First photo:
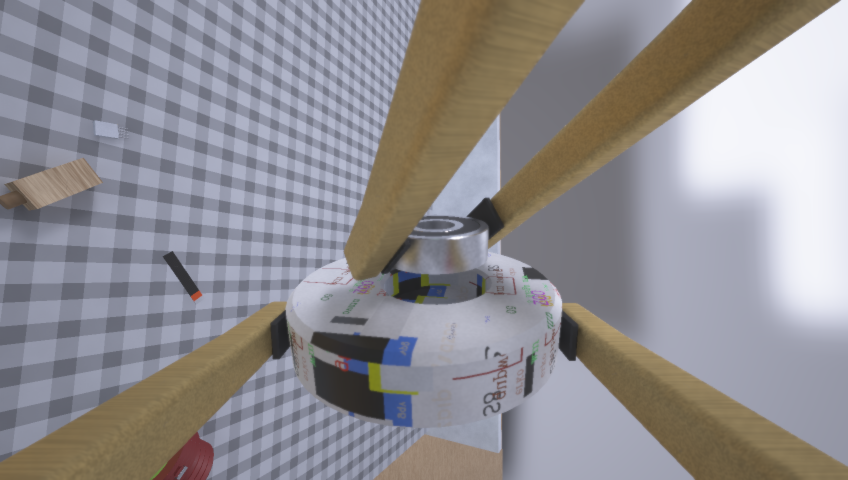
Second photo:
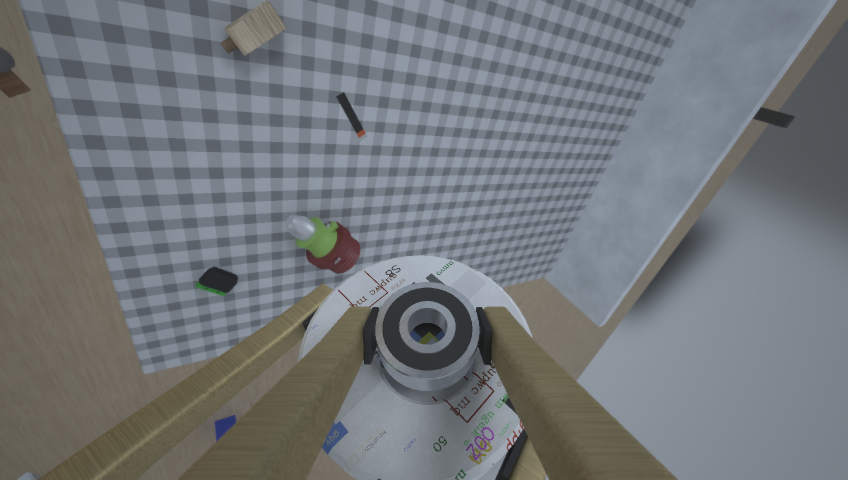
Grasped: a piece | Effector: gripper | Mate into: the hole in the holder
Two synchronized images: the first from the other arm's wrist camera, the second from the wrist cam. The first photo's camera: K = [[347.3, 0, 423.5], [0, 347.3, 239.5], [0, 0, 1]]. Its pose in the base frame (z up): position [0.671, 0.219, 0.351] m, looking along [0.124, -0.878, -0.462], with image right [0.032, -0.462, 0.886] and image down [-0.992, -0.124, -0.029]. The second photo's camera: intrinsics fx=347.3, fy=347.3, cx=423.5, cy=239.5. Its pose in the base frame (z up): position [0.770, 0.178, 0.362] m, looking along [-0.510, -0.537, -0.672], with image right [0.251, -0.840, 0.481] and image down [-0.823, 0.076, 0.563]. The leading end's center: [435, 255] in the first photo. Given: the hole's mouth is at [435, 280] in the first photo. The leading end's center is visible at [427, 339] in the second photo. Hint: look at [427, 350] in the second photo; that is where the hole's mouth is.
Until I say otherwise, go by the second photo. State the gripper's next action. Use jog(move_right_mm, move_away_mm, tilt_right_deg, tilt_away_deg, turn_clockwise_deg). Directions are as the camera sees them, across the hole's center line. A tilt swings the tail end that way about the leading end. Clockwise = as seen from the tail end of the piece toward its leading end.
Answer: jog(0.0, 0.0, 0, 0, 0)
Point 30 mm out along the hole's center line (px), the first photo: [434, 191]
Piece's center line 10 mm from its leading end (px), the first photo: [435, 226]
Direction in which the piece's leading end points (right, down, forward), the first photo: [0.02, 0.96, 0.27]
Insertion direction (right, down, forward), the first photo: [0.02, 0.96, 0.27]
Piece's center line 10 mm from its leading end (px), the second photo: [427, 326]
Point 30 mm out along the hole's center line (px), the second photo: [427, 308]
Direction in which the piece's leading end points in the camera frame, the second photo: [0.01, 0.65, 0.76]
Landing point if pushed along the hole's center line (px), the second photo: [427, 350]
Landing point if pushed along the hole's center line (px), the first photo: [435, 280]
